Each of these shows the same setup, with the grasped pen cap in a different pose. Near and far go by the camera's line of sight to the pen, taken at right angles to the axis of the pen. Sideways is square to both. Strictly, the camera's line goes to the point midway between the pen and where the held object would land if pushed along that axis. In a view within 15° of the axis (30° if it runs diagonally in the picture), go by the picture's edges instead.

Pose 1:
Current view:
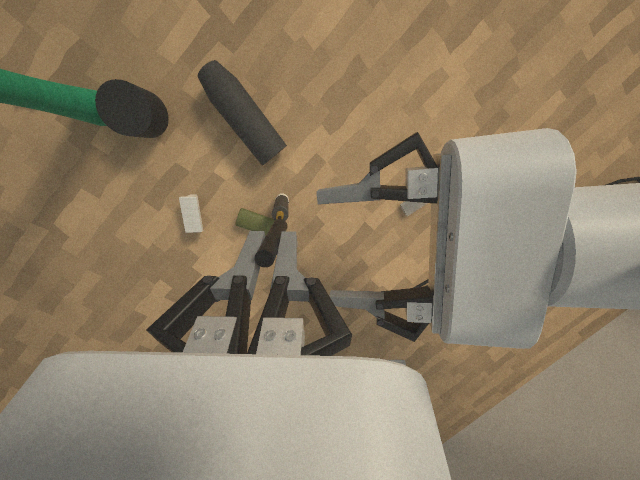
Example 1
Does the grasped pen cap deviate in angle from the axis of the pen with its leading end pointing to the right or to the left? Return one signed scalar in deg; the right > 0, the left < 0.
7
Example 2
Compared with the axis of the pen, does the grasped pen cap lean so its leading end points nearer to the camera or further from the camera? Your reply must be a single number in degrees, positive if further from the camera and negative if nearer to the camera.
-5
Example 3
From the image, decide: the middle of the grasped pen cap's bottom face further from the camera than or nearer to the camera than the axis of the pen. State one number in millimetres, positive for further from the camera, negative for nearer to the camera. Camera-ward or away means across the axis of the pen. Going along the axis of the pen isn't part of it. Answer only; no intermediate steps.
-0.3
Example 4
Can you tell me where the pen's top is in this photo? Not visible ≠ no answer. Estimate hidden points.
(279, 220)

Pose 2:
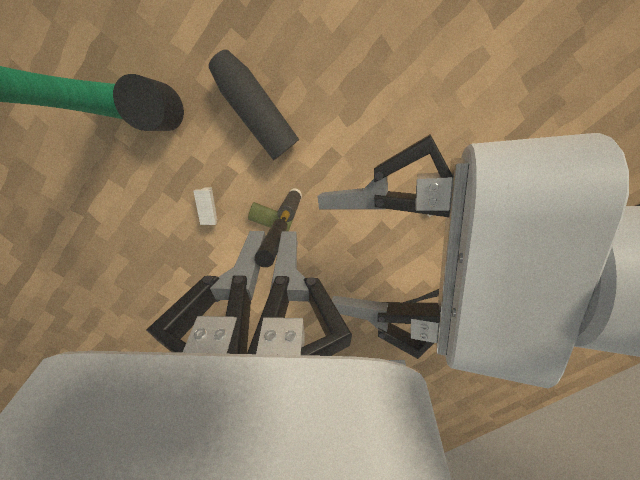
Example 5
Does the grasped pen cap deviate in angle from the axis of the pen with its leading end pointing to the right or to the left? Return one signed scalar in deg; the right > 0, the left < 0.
0
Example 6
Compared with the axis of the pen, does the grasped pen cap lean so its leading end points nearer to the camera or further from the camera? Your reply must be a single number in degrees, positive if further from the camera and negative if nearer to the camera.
0
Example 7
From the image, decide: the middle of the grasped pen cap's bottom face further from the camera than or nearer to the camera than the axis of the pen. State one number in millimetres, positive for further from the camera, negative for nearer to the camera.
-0.2
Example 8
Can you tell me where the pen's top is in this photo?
(282, 221)

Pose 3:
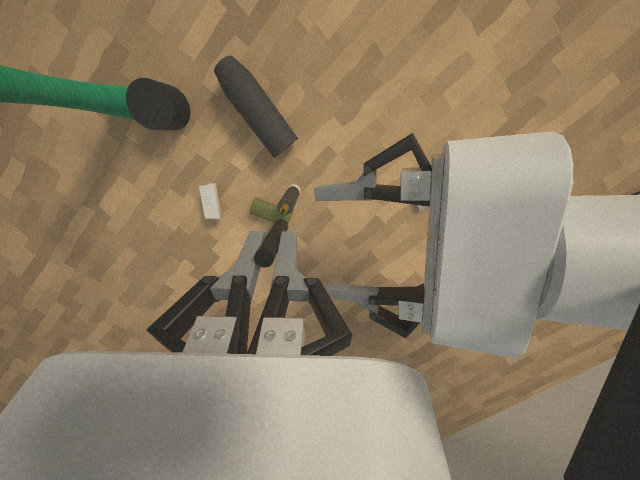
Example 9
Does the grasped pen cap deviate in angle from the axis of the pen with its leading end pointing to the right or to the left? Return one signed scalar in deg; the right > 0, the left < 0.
1
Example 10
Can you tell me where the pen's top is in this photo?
(281, 213)

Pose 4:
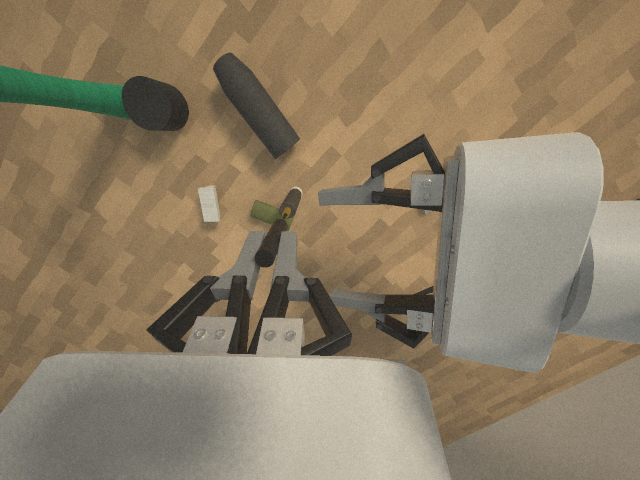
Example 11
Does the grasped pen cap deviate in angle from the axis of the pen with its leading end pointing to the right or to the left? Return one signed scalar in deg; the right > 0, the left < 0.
0
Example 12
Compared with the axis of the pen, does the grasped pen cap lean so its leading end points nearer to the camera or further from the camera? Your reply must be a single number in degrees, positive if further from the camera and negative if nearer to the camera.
0
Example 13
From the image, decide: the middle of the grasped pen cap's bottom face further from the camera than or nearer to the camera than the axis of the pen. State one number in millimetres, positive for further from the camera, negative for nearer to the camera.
0.0
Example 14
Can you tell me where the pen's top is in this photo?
(284, 217)

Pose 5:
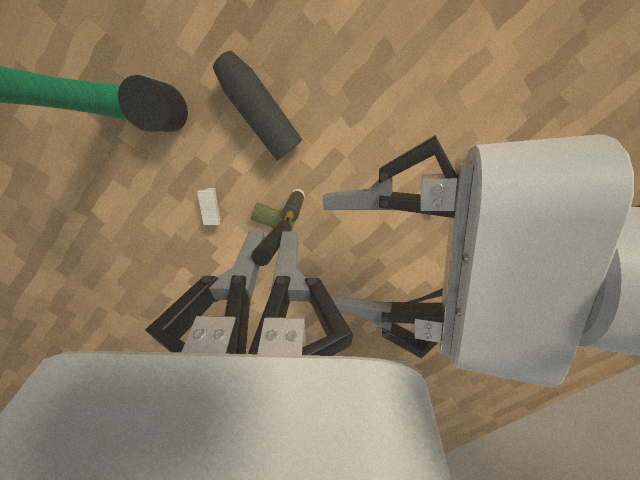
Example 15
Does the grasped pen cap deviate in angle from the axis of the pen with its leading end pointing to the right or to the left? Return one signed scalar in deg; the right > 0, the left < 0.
6
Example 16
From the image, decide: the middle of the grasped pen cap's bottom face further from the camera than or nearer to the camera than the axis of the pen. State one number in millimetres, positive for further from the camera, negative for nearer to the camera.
0.1
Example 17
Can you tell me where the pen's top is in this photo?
(286, 222)

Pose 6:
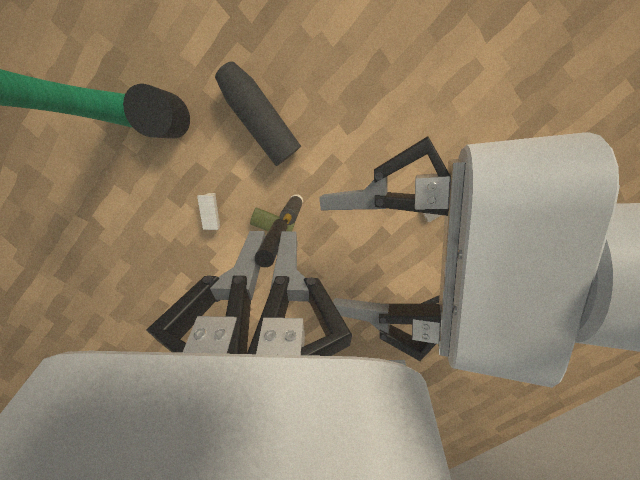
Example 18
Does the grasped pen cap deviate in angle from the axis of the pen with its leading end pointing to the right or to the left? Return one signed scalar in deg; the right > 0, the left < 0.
-1
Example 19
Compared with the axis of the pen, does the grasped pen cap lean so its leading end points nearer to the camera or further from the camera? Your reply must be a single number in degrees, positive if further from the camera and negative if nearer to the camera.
-2
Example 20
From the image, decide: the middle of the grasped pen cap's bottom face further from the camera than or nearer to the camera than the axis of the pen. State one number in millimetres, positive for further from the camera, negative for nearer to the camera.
-1.4
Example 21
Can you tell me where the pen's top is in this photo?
(284, 223)

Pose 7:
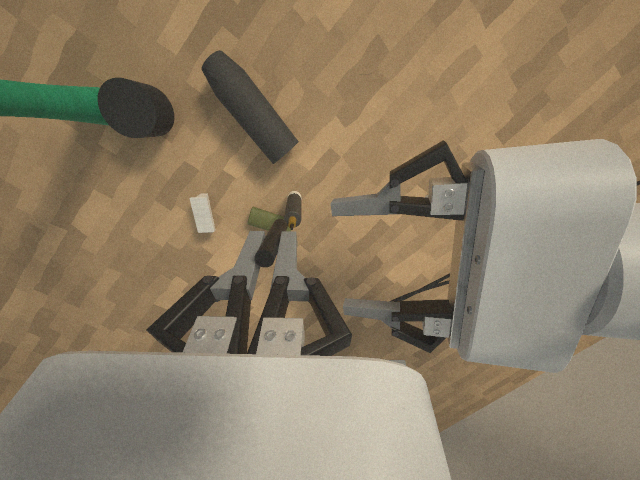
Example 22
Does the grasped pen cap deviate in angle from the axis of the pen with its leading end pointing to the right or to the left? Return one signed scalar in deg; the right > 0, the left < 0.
5
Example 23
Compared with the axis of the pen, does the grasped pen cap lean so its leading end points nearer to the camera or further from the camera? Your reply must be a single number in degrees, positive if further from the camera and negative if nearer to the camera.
1
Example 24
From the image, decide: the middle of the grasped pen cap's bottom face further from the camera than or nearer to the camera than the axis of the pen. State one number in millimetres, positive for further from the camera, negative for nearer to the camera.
-3.1
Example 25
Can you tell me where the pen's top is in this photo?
(291, 229)

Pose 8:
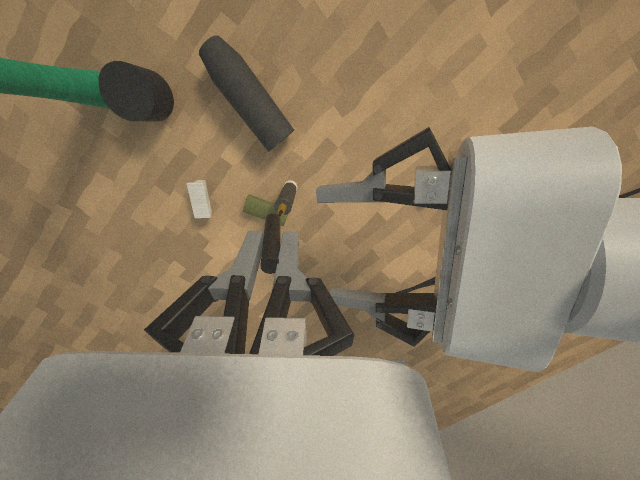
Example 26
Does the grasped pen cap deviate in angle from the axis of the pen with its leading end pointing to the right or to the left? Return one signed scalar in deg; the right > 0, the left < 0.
-10
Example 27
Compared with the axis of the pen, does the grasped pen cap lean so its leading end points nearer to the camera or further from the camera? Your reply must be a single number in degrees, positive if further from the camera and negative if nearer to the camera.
-5
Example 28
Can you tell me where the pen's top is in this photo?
(279, 215)
